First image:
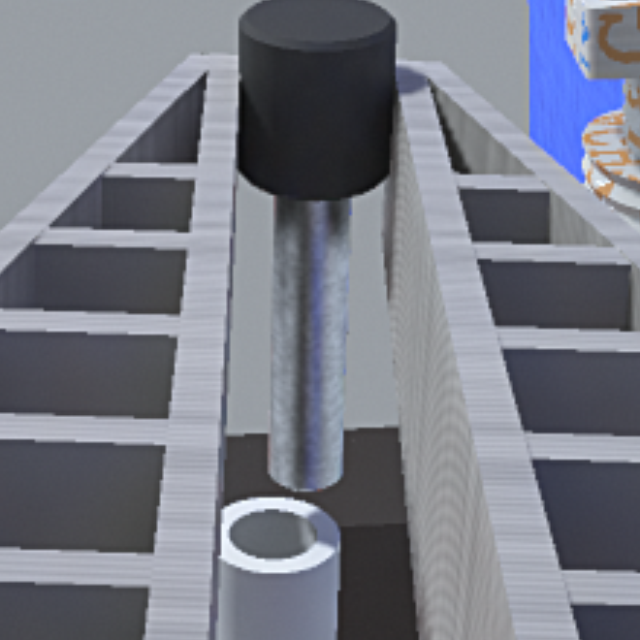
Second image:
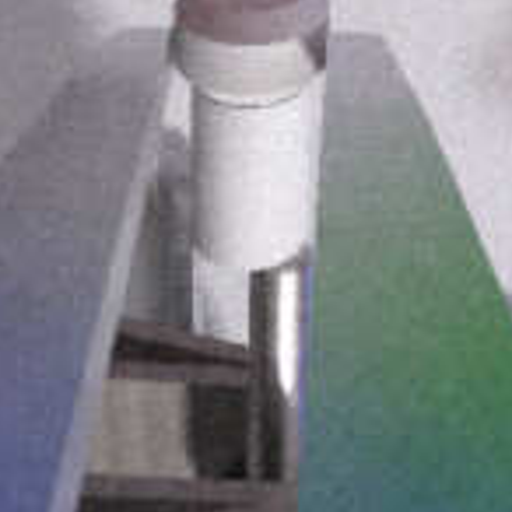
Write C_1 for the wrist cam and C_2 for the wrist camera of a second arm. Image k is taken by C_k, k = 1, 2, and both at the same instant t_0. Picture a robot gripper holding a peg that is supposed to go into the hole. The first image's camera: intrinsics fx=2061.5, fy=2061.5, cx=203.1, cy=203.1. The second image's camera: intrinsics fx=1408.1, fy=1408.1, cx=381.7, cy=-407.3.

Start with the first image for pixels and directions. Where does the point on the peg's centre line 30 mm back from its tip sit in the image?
(315, 120)
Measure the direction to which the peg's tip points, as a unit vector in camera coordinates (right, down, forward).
[0.00, 0.91, 0.42]
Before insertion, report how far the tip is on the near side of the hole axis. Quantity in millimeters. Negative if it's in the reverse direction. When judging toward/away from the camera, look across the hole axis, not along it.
-3
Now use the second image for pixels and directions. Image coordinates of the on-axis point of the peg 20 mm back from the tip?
(277, 436)
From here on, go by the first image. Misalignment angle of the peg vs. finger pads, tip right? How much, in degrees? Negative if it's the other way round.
+1
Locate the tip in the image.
(305, 473)
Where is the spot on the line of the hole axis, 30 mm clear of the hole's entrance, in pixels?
(280, 183)
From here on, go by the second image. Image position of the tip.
(281, 250)
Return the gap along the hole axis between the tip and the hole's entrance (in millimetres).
4 mm
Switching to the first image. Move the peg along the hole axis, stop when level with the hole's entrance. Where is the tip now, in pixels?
(304, 514)
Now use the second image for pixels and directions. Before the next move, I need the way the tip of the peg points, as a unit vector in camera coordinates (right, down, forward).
[0.03, -0.98, -0.21]
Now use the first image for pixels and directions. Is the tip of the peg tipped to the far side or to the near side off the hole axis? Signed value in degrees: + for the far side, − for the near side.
0
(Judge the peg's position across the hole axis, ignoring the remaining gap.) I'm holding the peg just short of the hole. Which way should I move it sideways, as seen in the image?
Left.
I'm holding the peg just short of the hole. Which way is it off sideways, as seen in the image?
Right.
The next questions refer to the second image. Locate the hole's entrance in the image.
(248, 230)
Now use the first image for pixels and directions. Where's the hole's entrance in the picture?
(273, 534)
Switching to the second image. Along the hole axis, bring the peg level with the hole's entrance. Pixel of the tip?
(282, 214)
